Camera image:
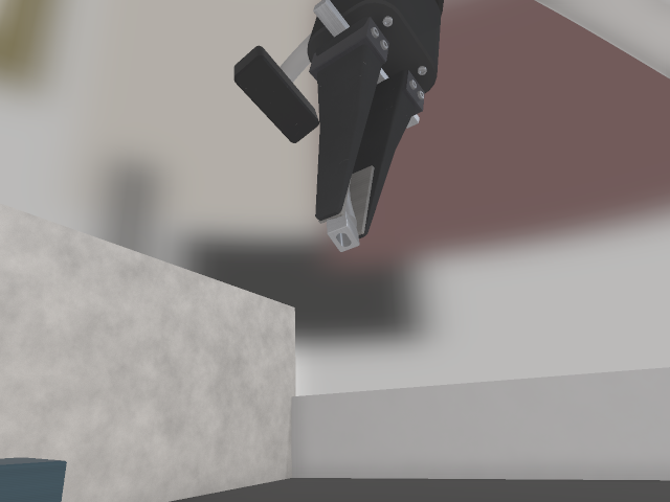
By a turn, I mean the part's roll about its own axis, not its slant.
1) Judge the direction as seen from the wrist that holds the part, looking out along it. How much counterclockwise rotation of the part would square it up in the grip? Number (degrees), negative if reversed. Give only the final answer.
-12
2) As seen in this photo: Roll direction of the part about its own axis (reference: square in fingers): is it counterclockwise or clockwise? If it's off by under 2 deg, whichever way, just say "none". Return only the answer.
Clockwise
